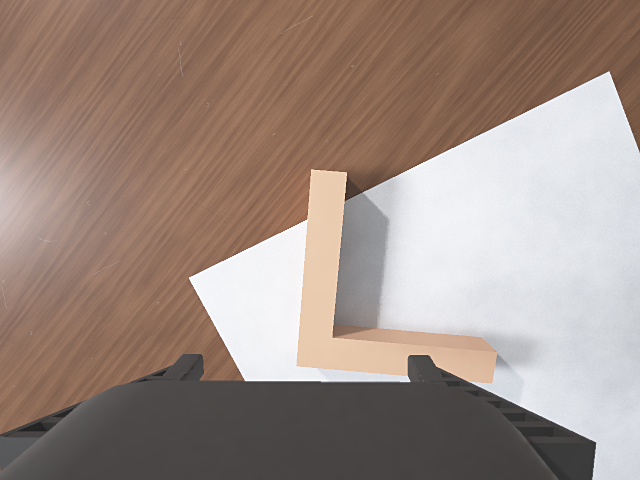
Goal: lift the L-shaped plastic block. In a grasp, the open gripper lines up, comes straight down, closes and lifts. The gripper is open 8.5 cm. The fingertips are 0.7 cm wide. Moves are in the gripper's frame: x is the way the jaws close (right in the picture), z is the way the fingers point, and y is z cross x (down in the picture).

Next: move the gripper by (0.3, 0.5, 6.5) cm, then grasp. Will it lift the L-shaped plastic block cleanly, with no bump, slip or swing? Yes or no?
Yes
